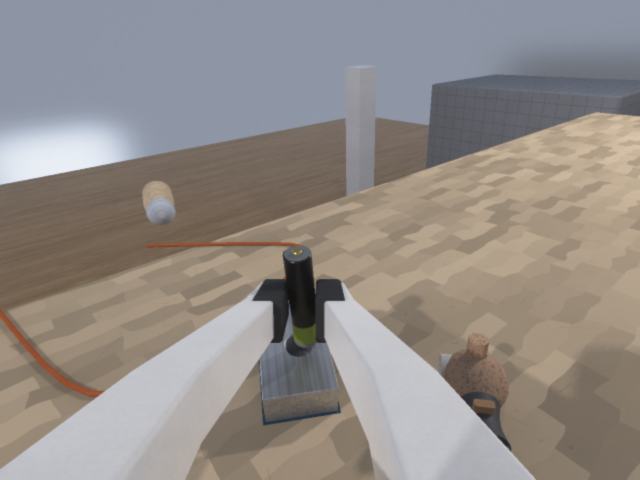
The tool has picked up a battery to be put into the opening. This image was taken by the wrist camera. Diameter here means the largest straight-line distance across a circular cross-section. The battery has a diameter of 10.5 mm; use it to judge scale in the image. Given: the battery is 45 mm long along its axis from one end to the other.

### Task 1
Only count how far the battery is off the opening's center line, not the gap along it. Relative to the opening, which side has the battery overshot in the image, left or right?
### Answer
Right

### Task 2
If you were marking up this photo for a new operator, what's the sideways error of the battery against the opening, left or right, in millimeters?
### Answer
Right, 3.3 mm

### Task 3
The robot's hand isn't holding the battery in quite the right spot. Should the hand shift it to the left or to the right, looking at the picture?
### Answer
It should shift it to the left.

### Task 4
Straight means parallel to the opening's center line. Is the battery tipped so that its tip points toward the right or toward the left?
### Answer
Its tip points toward the right.

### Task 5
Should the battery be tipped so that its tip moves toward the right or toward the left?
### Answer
Its tip should move toward the left.

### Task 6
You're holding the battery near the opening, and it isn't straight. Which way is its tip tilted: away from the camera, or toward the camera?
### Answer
toward

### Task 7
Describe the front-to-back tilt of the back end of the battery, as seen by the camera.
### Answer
Leaning away from the camera

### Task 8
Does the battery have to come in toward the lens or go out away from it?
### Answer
out

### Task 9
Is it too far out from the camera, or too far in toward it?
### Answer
Too far in toward the camera, 2.5 mm.

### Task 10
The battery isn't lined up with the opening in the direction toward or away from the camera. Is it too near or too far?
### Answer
Too near
